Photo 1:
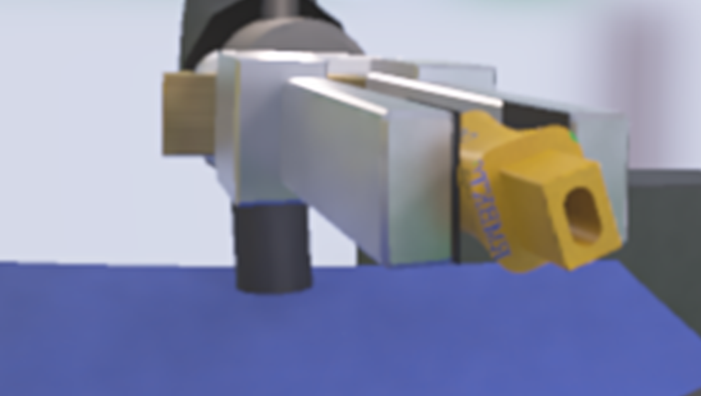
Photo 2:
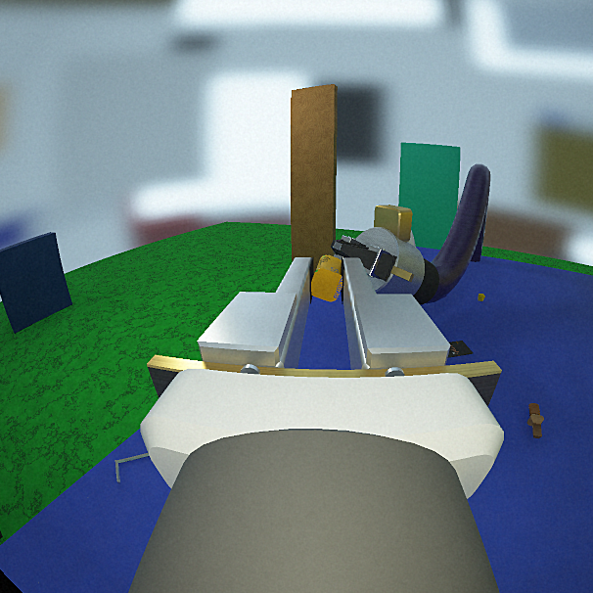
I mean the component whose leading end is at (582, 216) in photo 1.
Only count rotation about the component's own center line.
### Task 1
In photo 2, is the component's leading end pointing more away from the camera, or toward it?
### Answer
Away
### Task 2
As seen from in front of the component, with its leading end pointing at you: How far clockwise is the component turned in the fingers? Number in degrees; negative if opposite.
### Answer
-19
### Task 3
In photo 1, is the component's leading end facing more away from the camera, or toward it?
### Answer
Toward
